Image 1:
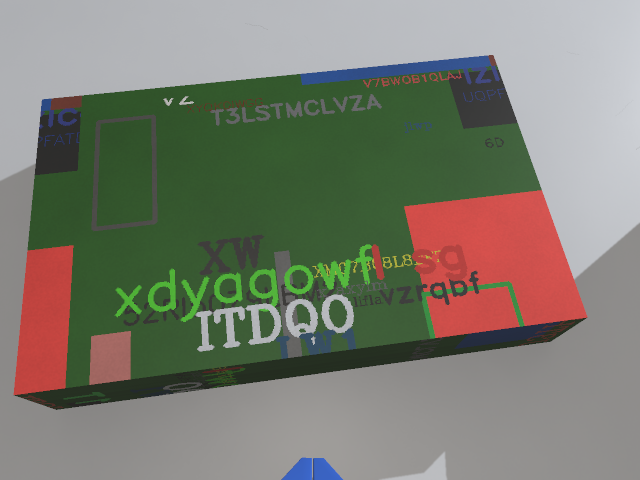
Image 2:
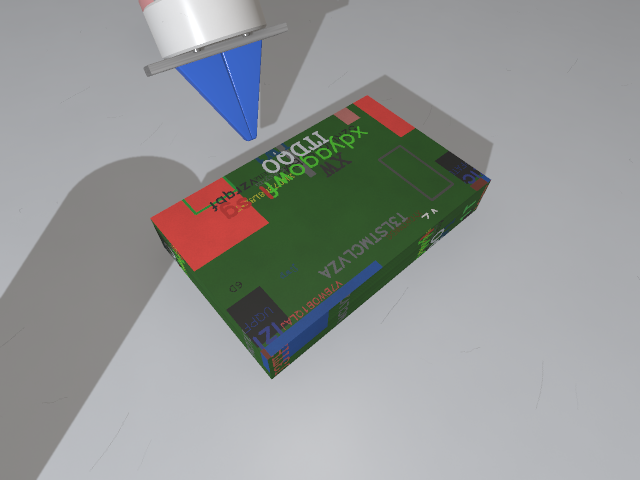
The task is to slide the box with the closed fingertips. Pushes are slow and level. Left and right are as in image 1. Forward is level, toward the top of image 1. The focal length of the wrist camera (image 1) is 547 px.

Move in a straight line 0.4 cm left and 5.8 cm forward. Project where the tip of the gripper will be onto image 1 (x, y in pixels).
[302, 289]

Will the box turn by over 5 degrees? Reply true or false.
false

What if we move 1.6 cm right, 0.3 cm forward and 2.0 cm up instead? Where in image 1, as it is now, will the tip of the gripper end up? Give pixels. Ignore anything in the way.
[371, 454]
